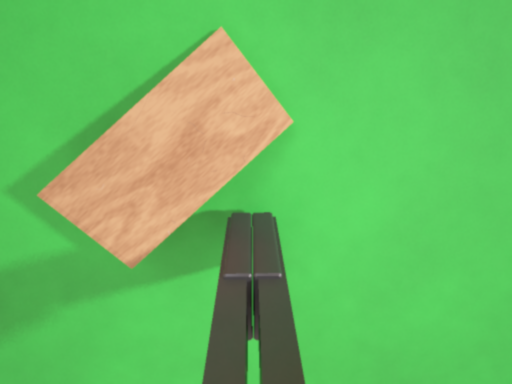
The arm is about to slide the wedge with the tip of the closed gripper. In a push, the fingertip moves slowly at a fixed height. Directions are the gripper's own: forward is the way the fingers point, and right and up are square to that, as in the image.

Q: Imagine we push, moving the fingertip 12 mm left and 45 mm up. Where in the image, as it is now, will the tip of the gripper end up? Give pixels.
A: (215, 128)

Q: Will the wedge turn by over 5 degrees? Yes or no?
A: Yes
